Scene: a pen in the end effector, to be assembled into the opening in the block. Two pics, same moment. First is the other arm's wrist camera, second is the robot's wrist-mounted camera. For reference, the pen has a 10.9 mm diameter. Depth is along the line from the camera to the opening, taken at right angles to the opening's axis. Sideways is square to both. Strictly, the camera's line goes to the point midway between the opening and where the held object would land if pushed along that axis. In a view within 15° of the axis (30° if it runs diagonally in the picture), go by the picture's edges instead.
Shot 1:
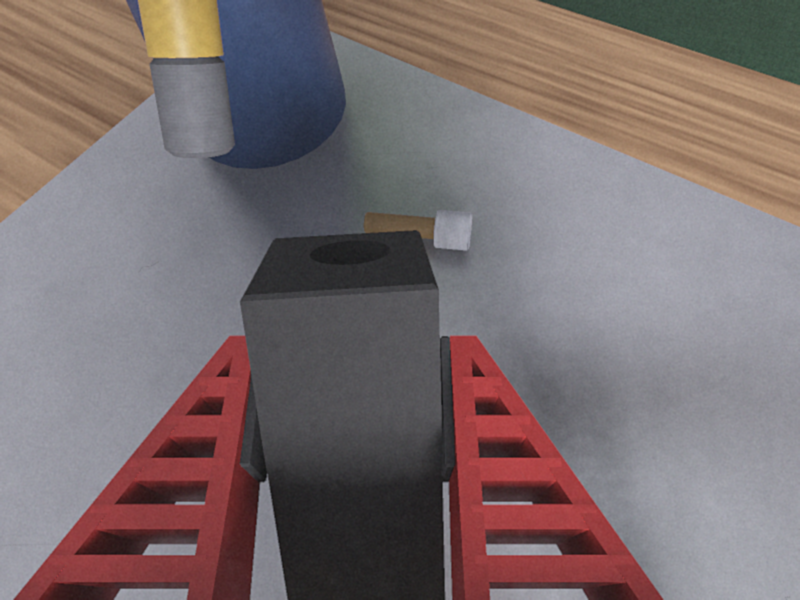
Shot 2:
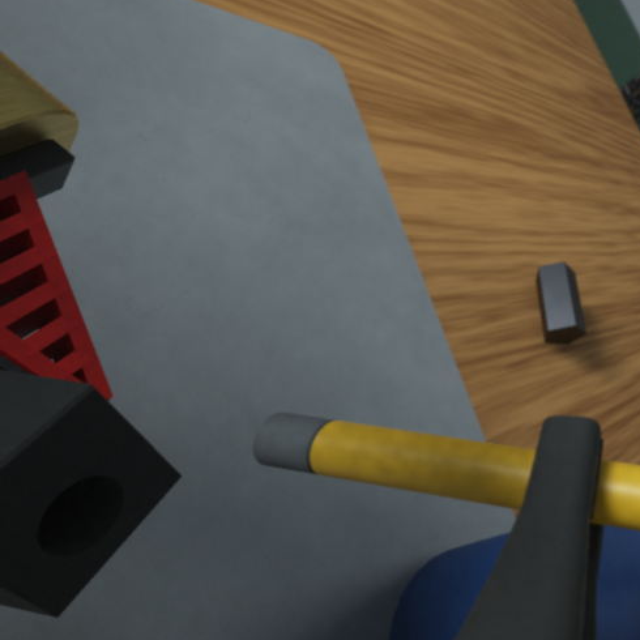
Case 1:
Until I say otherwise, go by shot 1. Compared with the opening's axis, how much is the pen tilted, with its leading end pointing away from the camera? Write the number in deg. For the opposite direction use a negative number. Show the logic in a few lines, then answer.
Leading end at x=201, y=152
10 mm back along its center line: x=191, y=87
If it were straight, that would be at x=190, y=87
The difference has a component of 0.5 px toward the camera
At about 0.71 px/mm, that's 0.5 / 0.71 = 0.7 mm
Its tail end leans asin(0.7 / 10) = 4° that way, so its leading end points away from the camera
So: 4

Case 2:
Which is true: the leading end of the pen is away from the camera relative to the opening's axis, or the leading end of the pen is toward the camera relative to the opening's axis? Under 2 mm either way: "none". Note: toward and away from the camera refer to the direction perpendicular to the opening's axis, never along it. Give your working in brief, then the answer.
Shot 1: leading end at x=201, y=152, opening at x=350, y=251
Shot 2: leading end at x=271, y=438, opening at x=83, y=515
Let g be the gap along the axis, d the offset away from shot 1's camera, and s the offset to the right in shot 1
s ≈ -21.9 mm
In shot 1 it looks 18.0 mm out along the axis: 0.96 g + 0.29 d + 0.03 s = 18.0
In shot 2 it looks 21.0 mm out along the axis: 0.68 g + 0.72 d - 0.1 s = 21.0
Solving: g = 16.2 mm, d = 10.9 mm
So: away
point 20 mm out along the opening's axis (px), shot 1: x=340, y=125
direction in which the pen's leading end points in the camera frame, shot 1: [0.00, 0.90, 0.44]
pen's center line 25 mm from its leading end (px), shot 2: x=375, y=454
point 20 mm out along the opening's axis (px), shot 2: x=182, y=534
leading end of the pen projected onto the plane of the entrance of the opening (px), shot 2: x=203, y=426
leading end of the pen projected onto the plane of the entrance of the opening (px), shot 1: x=217, y=248

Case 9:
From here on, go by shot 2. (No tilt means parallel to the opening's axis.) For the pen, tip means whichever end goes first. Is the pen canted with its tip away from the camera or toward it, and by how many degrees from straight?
Tip away from the camera, 5°
